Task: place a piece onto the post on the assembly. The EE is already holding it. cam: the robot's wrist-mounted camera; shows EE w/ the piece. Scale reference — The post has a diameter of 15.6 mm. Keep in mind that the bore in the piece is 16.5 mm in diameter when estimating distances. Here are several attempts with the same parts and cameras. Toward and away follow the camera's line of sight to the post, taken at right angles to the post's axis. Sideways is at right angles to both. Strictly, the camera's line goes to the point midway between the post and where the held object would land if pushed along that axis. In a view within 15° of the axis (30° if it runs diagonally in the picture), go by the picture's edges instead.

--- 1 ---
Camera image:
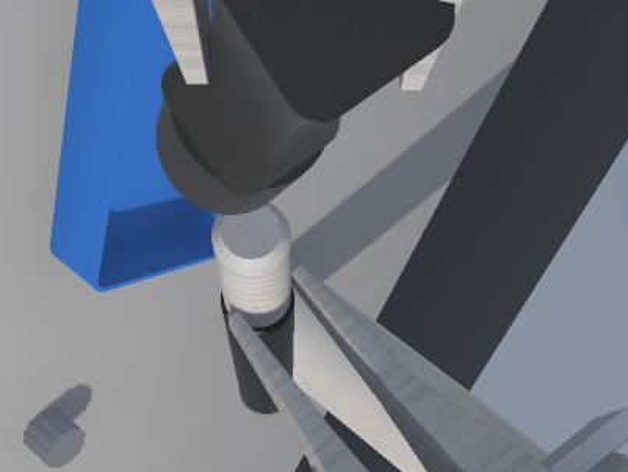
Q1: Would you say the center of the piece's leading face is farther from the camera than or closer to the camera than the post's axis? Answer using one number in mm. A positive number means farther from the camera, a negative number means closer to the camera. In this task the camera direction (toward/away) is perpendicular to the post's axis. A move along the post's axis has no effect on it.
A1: +3.9
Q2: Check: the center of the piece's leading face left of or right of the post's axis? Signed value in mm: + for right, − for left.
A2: -2.4
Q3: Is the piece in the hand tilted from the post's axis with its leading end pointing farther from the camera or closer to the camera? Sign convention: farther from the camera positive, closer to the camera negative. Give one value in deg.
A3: +18.2
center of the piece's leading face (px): (227, 142)

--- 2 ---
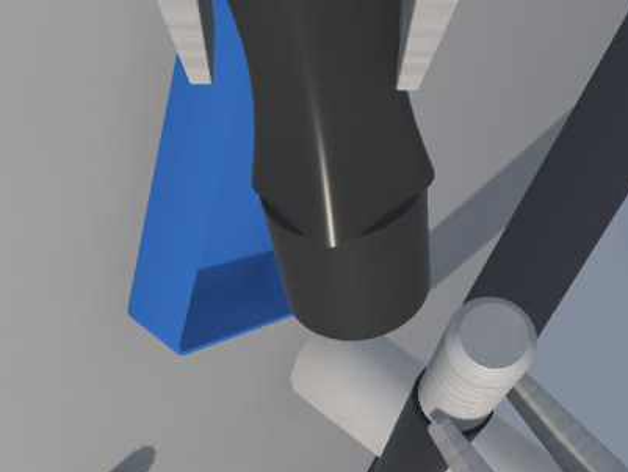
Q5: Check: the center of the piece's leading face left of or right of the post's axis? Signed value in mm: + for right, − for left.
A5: -23.8
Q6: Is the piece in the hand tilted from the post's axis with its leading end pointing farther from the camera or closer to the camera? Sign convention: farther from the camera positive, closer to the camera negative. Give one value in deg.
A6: -12.2
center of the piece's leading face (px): (357, 283)

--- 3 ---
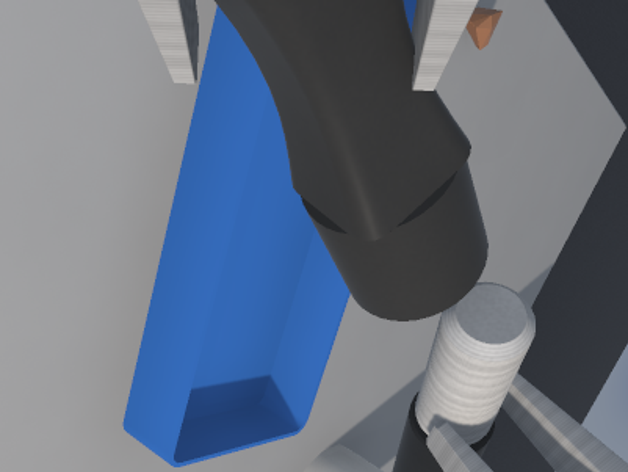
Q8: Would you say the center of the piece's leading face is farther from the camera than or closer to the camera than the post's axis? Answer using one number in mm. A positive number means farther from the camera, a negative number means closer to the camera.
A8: +2.8
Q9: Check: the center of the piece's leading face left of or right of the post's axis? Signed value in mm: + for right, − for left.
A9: -14.1
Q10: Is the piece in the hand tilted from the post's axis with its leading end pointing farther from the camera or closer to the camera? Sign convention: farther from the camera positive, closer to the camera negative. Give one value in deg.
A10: +6.7
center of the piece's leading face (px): (415, 259)

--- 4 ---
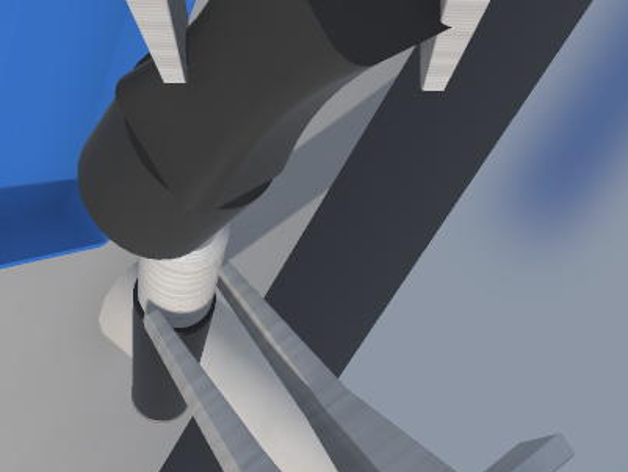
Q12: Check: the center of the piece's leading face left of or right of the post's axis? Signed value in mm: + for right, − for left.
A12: -6.2
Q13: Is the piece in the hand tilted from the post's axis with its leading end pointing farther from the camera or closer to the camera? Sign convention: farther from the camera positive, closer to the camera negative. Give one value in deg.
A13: +1.4
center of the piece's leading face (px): (149, 189)

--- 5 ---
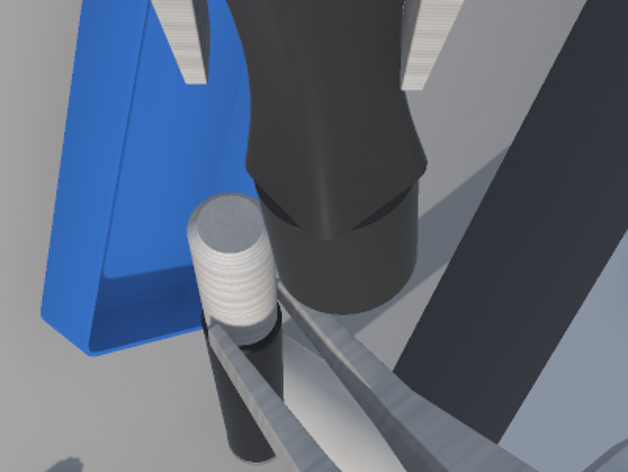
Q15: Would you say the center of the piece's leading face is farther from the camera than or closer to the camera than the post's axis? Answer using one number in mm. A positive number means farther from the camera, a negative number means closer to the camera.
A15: -10.5
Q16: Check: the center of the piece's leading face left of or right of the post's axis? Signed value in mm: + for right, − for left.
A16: +19.5
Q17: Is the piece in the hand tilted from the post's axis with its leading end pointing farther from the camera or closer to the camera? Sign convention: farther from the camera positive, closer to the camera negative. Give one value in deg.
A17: -3.8
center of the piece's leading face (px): (345, 253)

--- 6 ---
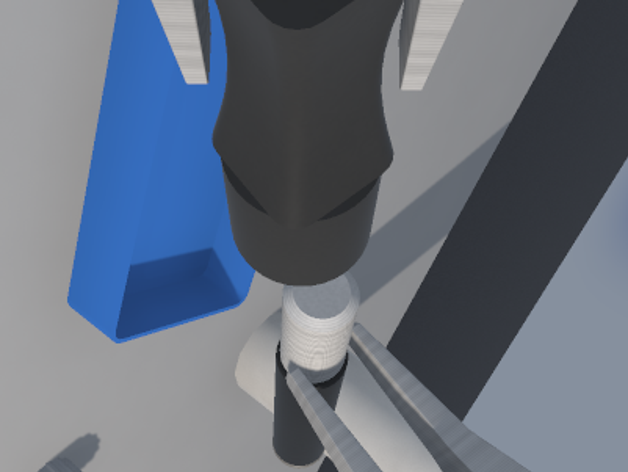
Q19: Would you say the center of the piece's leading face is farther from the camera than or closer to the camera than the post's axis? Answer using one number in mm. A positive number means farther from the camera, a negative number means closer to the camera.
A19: -1.0
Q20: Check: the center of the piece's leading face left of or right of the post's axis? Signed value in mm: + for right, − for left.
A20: -5.1
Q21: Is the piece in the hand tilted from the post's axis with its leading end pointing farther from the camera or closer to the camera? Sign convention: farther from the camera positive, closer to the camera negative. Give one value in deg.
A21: +1.7
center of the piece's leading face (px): (301, 221)

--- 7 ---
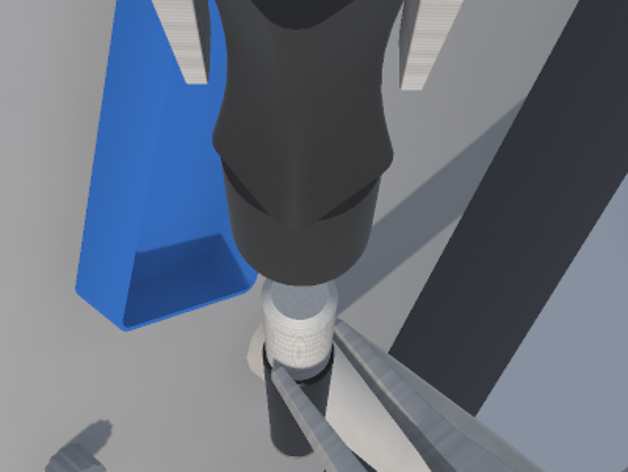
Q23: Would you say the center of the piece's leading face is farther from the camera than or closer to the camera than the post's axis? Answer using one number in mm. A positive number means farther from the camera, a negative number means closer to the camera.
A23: 0.0
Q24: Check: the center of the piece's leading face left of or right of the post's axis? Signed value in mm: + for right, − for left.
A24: 0.0
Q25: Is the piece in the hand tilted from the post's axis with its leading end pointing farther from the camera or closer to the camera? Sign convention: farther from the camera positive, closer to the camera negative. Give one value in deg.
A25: 0.0
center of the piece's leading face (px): (301, 221)

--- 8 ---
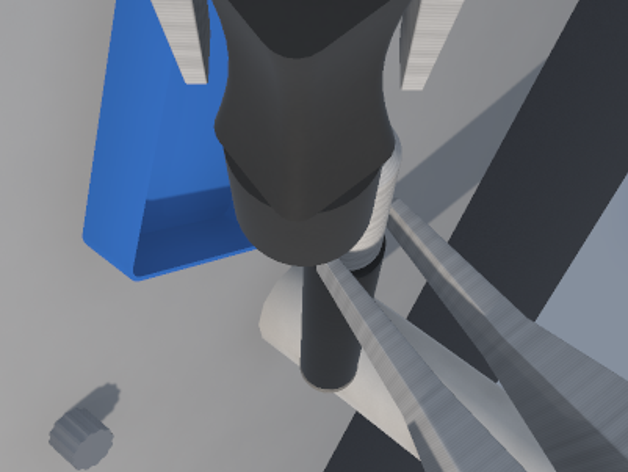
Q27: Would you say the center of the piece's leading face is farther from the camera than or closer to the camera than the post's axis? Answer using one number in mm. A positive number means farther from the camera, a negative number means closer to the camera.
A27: -11.7
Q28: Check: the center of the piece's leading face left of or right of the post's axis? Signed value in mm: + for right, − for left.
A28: -8.3
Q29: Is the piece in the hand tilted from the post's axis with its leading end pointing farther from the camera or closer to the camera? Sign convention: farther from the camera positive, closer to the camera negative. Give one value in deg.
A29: +5.6
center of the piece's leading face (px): (303, 199)
